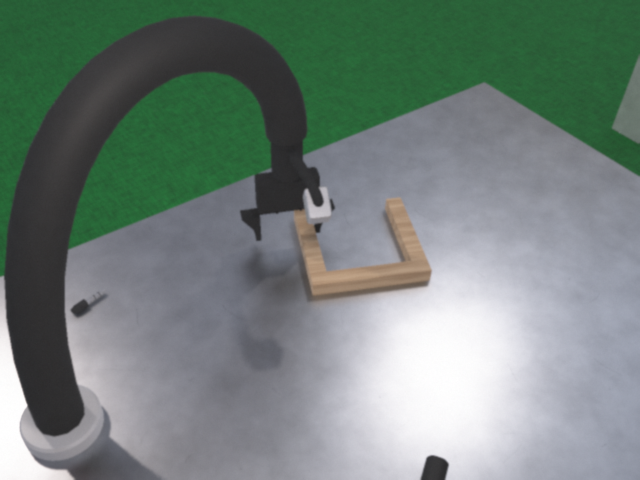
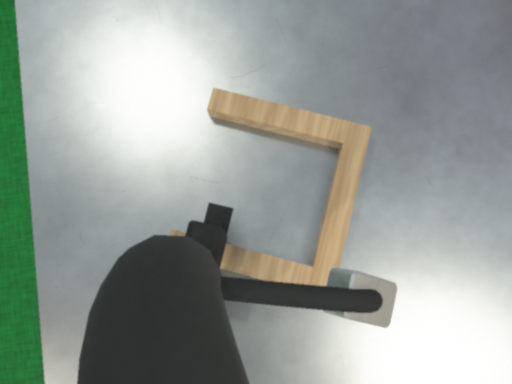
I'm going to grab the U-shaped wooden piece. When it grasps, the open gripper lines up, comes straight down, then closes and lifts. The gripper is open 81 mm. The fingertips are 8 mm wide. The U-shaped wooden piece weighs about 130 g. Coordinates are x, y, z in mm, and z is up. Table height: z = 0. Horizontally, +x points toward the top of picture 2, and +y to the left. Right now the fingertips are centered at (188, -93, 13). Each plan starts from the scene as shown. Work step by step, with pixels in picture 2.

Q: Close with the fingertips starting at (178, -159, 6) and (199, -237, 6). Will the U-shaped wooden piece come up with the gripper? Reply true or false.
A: Open fingertips: (277, 294) and (359, 270)
Their height above the table: 6 mm
Way in: clear.
The fingers overlap it by 15 mm from their tips.
They meet a corner or a slope.
That's too steep for friction to hold.
Answer: false

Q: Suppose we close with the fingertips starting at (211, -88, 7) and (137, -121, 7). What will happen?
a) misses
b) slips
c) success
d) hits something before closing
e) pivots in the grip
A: Open fingertips: (203, 258) and (237, 339)
Their height above the table: 7 mm
Way in: a finger hits the U-shaped wooden piece at (196, 259).
Answer: d

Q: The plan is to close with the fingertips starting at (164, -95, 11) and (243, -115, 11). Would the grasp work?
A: Open fingertips: (209, 308) and (231, 224)
Their height above the table: 11 mm
Way in: clear.
The fingers overlap it by 9 mm from their tips.
Width at the pads: 23 mm
Once gripped, the pads press on it head-on.
Weight: about 130 g
Center of mass: (288, 195), 87 mm horizontally from the middle of where it's gripped
The pads can hold that.
Answer: Yes.

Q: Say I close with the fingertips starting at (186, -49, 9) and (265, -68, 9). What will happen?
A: Open fingertips: (160, 284) and (184, 202)
Their height above the table: 9 mm
Way in: clear.
The fingers overlap it by 11 mm from their tips.
Width at the pads: 22 mm
Once gripped, the pads press on it head-on.
Weight: about 130 g
Center of mass: (288, 195), 122 mm horizontally from the middle of where it's gripped
The pads can hold that.
Answer: It's held firmly, and lifts cleanly.

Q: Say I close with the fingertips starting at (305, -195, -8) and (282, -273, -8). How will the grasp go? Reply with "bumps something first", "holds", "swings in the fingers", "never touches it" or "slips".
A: Open fingertips: (311, 166) and (388, 188)
Their height above the table: -8 mm
Way in: a finger hits the table at (312, 159).
Answer: bumps something first
